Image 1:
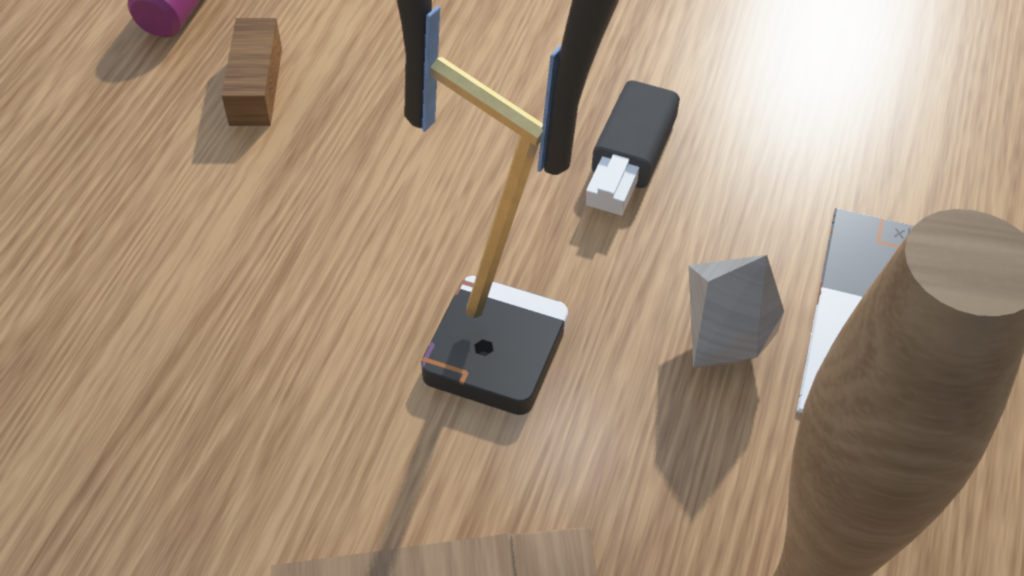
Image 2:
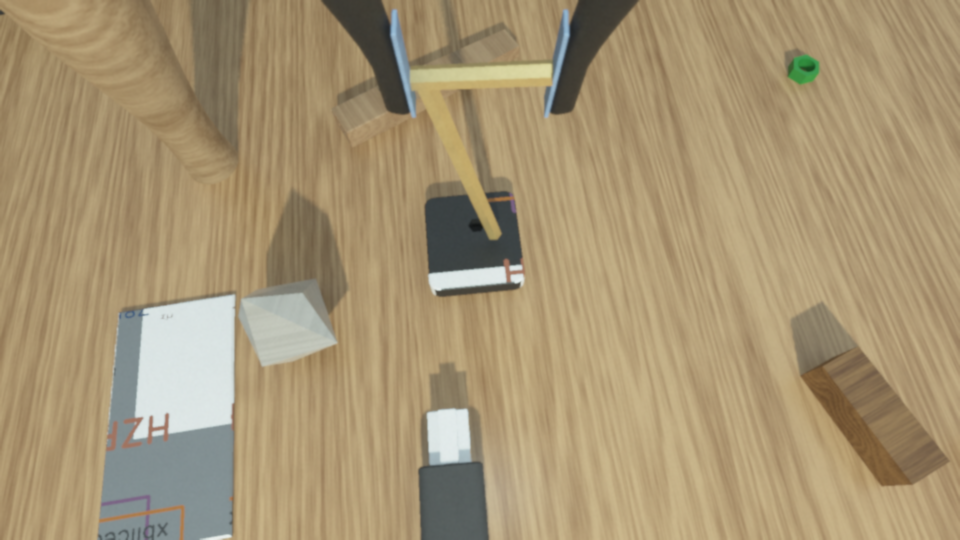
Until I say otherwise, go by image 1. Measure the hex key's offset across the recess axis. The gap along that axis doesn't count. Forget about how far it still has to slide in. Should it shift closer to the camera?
Yes

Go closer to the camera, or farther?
Closer.

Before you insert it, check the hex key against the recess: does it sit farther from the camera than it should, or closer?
Farther

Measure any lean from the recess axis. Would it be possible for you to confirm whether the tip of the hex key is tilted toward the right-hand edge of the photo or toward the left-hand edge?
It is tilted toward the left-hand edge.

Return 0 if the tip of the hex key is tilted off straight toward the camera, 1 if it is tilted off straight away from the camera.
1

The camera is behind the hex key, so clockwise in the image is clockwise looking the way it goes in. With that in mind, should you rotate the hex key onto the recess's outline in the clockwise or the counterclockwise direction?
Rotate it in the counterclockwise direction.

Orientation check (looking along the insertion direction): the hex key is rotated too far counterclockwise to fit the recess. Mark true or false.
False

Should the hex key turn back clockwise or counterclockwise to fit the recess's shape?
counterclockwise

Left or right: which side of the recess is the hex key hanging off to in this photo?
left
